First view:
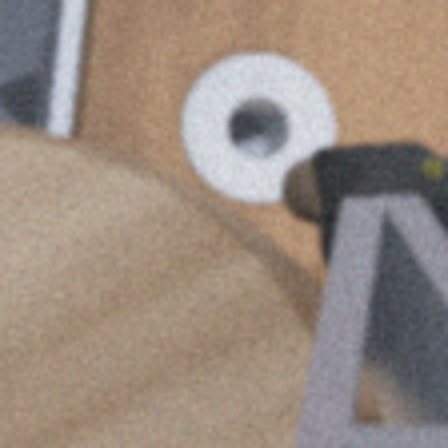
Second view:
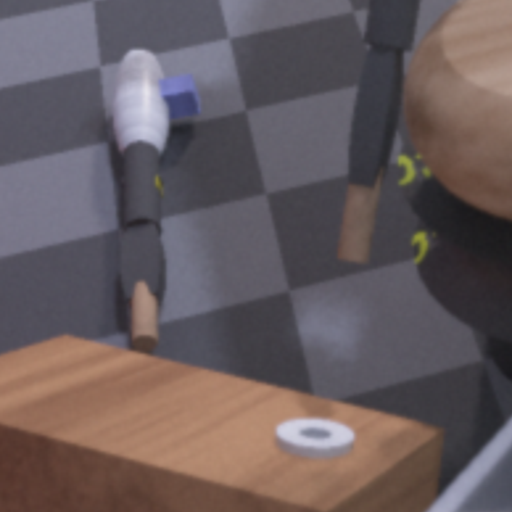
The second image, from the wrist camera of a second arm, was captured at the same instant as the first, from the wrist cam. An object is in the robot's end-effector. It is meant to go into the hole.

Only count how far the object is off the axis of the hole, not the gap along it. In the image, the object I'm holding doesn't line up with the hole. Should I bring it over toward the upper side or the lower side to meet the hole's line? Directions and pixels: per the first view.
upper
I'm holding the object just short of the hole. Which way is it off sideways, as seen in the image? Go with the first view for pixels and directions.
Left.
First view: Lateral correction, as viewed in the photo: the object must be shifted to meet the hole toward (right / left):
Right
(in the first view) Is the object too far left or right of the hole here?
left
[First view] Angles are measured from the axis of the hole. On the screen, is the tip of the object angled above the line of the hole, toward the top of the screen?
Yes
